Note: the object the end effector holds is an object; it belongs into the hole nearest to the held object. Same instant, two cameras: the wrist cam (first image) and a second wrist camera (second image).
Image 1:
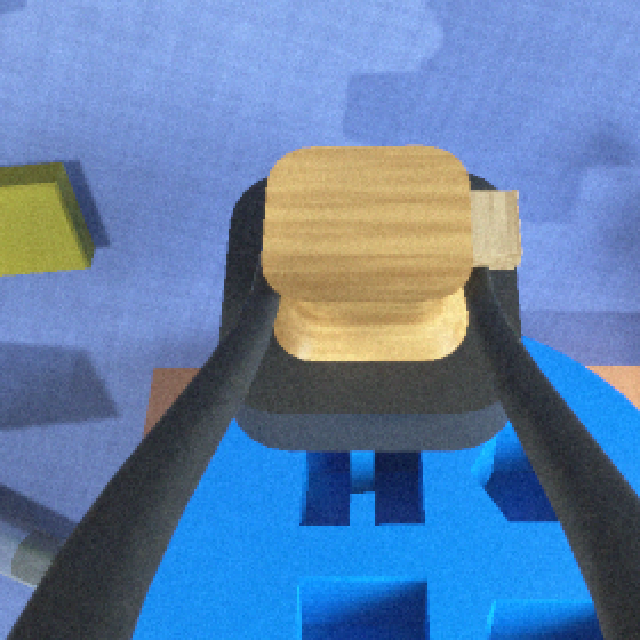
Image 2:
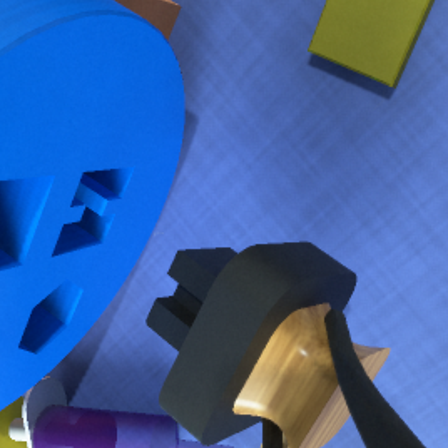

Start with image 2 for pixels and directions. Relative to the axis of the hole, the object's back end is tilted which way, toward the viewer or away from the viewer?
Toward

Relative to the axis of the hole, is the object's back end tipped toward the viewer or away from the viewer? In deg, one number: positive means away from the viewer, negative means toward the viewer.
-11

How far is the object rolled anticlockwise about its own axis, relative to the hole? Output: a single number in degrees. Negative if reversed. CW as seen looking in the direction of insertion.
-1

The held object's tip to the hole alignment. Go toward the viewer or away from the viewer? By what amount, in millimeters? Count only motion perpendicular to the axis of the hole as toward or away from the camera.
Toward, 0.6 mm

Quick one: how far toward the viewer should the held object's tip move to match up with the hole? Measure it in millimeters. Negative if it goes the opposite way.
0.6

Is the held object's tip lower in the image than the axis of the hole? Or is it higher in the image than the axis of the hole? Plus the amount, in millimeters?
Lower, 2.2 mm

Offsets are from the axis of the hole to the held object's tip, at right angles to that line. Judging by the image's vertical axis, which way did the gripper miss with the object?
Down
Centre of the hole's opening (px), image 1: (362, 471)
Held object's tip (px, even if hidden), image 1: (374, 375)
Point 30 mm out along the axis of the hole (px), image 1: (361, 373)
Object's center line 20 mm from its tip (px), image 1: (371, 319)
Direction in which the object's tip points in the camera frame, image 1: [0.03, 0.58, 0.81]
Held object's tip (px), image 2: (186, 283)
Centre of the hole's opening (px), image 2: (94, 210)
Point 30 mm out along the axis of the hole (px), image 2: (190, 275)
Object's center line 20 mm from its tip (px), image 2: (246, 329)
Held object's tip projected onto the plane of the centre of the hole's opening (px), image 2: (90, 218)
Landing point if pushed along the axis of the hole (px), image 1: (374, 472)

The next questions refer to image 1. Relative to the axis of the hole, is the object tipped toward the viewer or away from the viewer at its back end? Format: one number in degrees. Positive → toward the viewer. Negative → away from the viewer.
12

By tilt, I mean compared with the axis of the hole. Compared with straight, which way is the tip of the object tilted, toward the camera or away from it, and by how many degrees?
Away from the camera, 12°
